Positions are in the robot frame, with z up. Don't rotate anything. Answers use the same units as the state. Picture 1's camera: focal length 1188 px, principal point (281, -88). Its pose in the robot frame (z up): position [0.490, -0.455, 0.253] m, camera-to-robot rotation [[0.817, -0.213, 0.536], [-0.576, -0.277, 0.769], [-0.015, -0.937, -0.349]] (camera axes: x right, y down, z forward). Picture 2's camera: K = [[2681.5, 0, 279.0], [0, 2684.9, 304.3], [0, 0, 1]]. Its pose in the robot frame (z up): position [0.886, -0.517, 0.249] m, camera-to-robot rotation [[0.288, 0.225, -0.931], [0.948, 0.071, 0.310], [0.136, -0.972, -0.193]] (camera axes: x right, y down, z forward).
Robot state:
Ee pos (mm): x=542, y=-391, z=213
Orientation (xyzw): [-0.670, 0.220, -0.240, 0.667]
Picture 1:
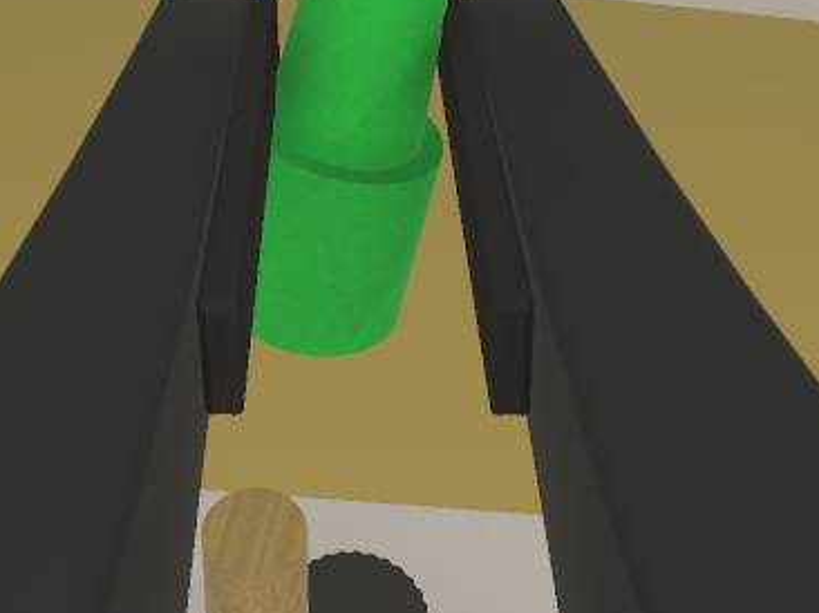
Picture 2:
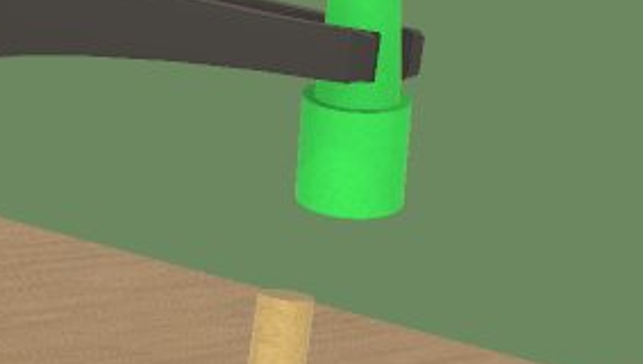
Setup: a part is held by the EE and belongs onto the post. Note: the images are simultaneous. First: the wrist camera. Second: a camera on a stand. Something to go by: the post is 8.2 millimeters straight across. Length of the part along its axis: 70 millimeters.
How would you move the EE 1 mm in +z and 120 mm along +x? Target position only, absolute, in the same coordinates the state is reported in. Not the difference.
x=662, y=-391, z=214
